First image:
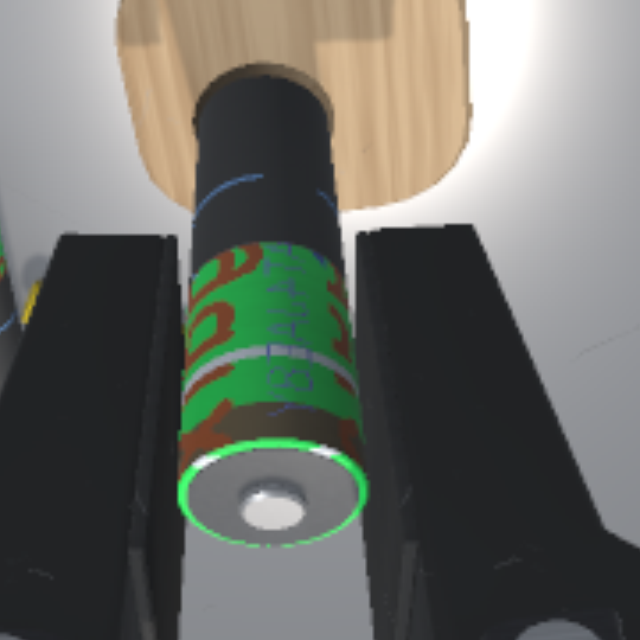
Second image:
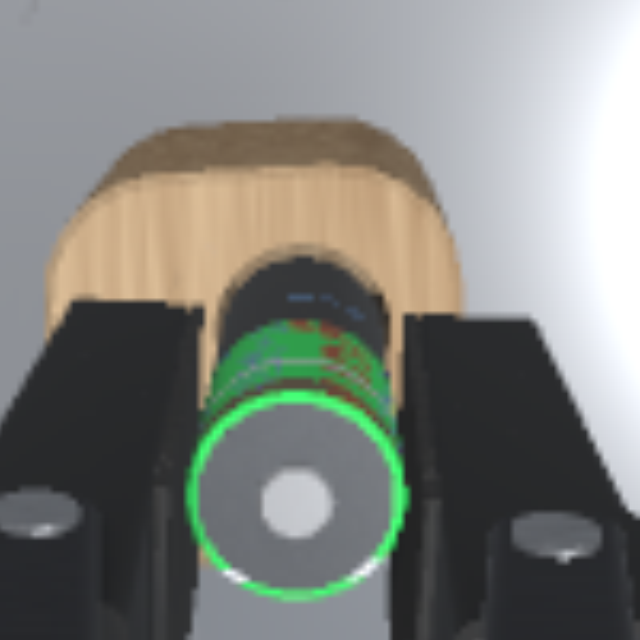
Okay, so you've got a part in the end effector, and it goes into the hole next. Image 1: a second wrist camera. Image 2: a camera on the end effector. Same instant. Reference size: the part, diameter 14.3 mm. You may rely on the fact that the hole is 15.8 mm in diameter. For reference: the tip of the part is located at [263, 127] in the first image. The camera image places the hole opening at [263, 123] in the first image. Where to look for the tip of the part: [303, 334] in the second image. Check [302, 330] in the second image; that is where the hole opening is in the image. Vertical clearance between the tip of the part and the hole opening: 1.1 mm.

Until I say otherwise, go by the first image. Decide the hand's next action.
It's lined up and straight, so slide it straight in.
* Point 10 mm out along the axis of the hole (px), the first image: [265, 177]
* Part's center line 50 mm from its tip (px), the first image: [273, 500]
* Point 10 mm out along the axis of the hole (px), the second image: [301, 355]
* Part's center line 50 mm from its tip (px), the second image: [295, 498]
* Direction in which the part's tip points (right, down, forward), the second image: [-0.03, -0.14, 0.99]
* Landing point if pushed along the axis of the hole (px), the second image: [303, 331]
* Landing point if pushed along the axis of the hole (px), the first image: [263, 122]
